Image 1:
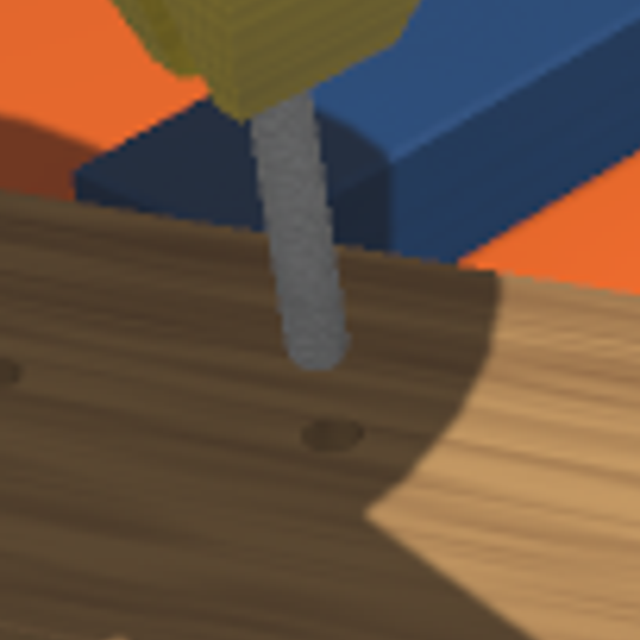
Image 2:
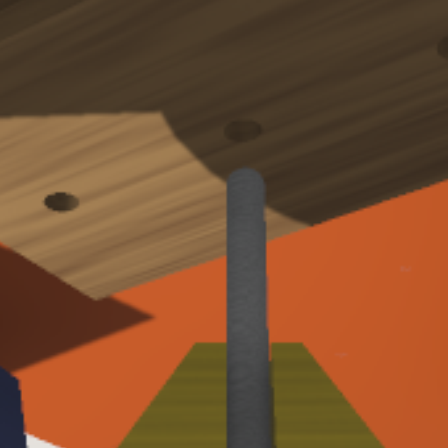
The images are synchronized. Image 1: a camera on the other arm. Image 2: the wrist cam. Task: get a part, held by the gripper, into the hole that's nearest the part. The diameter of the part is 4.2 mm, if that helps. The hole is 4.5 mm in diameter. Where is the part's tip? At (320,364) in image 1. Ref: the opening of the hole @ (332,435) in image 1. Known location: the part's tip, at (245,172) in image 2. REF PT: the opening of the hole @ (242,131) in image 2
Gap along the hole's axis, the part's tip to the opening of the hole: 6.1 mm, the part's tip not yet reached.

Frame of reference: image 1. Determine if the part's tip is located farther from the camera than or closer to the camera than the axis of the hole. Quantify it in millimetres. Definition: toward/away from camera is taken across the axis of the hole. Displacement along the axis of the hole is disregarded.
0.4 mm closer

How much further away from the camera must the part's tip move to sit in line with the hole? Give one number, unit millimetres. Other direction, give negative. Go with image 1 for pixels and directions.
0.4

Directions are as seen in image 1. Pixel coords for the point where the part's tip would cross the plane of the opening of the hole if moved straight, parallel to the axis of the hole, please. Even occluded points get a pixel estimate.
(326,438)

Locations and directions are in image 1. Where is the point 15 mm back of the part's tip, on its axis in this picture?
(292,186)

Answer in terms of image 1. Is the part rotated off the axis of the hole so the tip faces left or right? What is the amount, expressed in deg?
3° right

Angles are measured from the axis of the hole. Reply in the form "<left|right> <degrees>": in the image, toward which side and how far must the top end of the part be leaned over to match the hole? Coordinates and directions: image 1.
right 3

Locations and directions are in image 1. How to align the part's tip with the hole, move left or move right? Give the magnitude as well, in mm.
0.5 mm right

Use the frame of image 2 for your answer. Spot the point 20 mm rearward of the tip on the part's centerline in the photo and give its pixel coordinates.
(247,325)

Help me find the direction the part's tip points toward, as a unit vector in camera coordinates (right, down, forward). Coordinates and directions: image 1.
[0.08, 0.71, 0.70]

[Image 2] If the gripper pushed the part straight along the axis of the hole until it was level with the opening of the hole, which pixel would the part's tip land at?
(242,128)

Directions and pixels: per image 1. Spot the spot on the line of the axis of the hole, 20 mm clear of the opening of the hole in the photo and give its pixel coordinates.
(312,184)

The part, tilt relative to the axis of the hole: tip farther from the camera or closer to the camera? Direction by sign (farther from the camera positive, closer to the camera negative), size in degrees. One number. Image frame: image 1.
5

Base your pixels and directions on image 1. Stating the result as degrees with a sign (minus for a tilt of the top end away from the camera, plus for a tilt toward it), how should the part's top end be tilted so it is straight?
-5°

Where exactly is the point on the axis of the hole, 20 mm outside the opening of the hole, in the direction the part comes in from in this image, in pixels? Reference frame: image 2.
(252,285)
